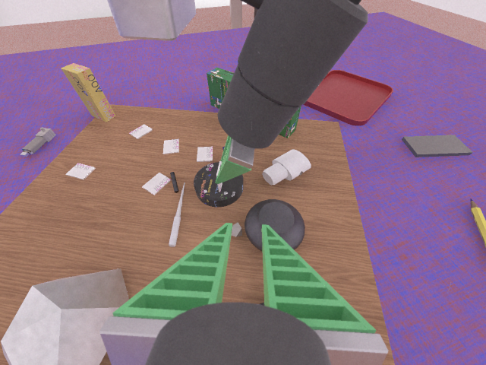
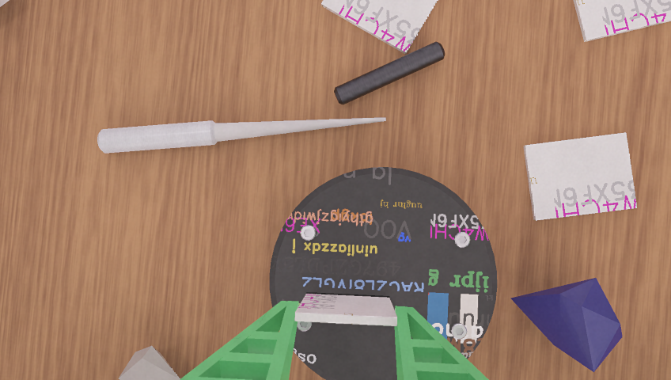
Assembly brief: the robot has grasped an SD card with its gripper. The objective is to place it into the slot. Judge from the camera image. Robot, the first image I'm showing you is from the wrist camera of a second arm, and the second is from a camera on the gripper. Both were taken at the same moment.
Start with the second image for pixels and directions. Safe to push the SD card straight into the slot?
Yes. It's lined up and straight, so push it straight in.
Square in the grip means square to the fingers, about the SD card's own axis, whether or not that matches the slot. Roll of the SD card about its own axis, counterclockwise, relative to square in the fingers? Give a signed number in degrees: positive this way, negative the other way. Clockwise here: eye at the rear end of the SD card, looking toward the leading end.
0
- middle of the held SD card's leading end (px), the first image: (221, 184)
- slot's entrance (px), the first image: (221, 185)
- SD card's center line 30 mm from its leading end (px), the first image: (219, 169)
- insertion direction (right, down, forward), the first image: [0.01, 0.62, 0.78]
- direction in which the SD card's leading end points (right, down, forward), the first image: [0.01, 0.62, 0.78]
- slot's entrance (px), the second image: (347, 298)
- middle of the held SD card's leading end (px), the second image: (347, 299)
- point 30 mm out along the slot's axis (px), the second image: (346, 316)
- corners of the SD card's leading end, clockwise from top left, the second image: (306, 293), (389, 297), (389, 304), (306, 300)
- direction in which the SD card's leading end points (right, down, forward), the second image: [0.03, 0.04, 1.00]
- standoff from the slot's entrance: 1.1 mm
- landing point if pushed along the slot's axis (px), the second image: (347, 298)
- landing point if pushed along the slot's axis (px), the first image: (221, 185)
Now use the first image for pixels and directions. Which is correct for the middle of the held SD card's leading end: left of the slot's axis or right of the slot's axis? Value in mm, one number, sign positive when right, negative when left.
0.0
